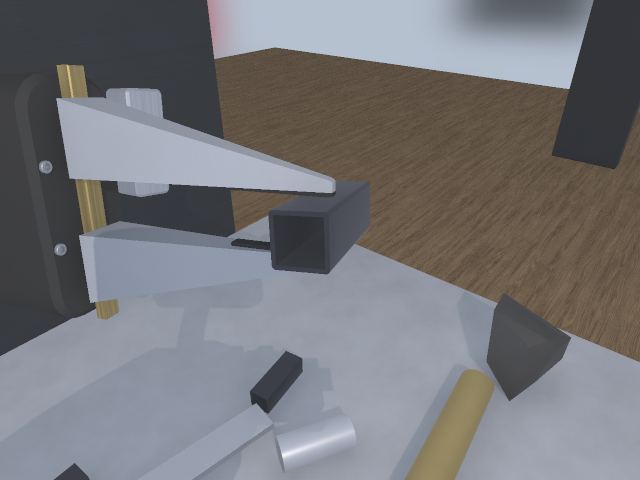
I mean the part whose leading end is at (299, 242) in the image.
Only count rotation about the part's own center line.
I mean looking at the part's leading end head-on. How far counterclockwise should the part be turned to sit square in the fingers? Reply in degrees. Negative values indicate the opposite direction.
-2

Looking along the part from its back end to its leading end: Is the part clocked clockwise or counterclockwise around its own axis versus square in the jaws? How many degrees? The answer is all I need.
clockwise, 2°

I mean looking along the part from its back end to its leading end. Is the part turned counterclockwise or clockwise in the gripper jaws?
clockwise
